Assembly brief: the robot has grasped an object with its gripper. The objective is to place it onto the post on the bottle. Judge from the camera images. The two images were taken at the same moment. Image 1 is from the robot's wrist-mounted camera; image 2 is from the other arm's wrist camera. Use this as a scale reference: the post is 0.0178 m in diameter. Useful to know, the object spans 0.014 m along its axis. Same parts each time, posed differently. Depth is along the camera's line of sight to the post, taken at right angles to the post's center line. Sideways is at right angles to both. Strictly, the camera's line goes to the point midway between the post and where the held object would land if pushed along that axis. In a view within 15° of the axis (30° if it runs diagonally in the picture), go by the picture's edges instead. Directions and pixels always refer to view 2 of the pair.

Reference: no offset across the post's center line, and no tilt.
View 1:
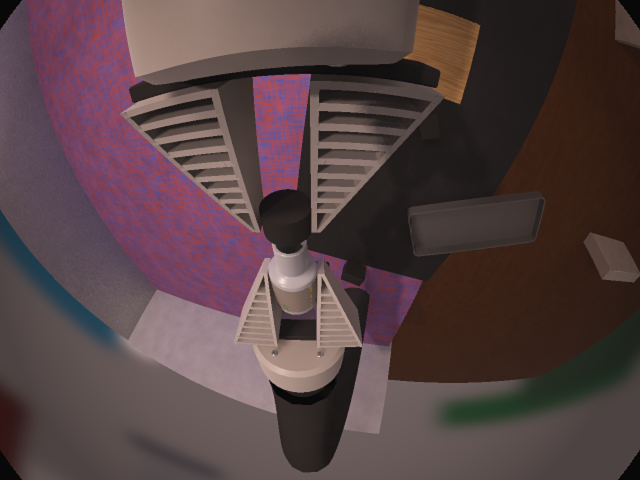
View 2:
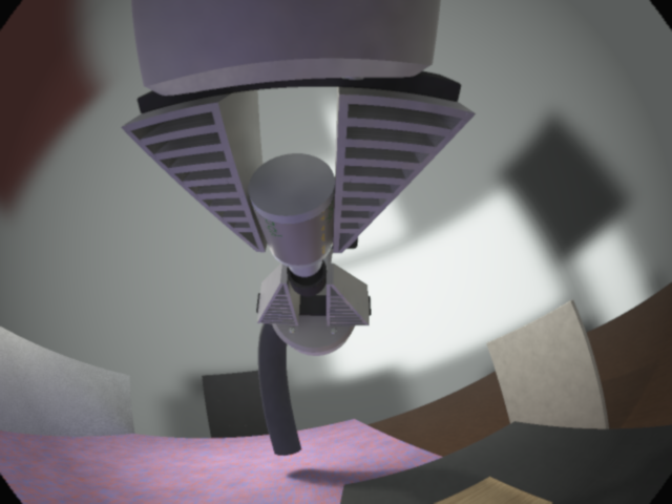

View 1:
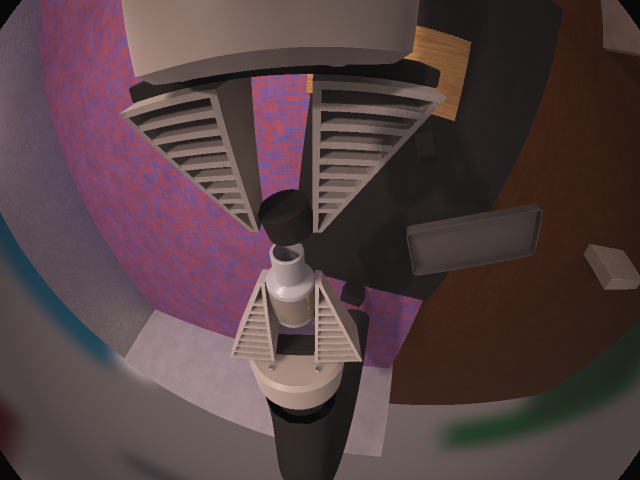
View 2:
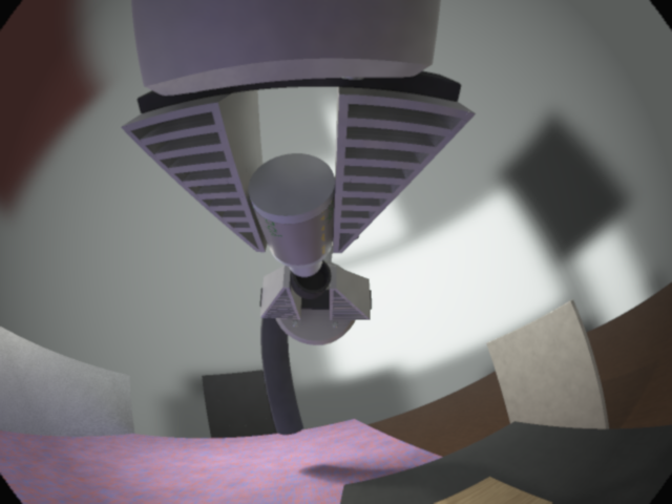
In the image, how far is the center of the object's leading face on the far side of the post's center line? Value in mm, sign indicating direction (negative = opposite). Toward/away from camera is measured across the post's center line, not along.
-1.8
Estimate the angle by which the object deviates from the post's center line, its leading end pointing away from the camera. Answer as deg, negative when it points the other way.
-6
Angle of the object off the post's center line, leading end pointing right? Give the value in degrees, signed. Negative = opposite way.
12
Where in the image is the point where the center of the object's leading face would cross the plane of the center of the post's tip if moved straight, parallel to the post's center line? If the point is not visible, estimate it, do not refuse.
(310, 263)

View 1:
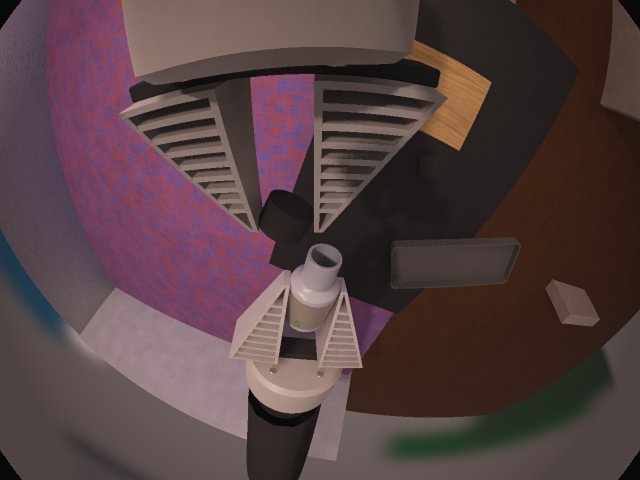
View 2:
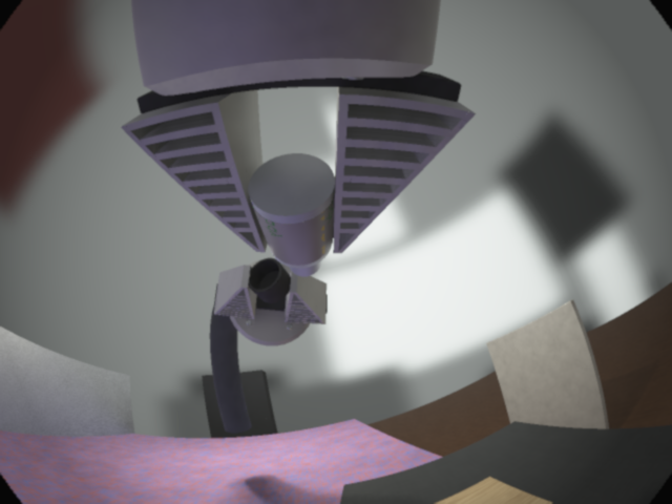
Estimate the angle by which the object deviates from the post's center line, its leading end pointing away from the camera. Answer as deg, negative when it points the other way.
15
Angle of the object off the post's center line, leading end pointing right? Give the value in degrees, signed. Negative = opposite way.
-11
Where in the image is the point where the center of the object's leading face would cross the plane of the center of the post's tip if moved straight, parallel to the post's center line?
(259, 267)
